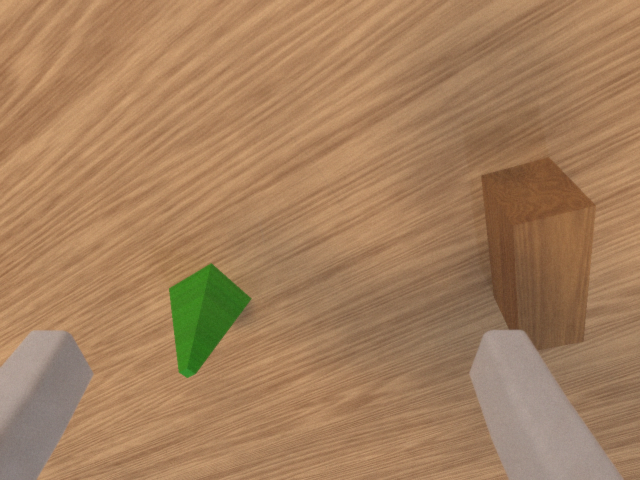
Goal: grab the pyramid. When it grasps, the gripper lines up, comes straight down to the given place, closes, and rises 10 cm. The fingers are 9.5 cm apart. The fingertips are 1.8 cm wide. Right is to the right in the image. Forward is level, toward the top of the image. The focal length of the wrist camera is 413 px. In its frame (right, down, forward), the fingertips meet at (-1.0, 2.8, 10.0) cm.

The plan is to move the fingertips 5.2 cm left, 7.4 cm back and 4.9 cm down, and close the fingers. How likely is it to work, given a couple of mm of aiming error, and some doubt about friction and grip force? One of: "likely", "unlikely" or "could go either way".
unlikely

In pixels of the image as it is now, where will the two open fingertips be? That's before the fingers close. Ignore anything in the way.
(74, 368) and (288, 368)
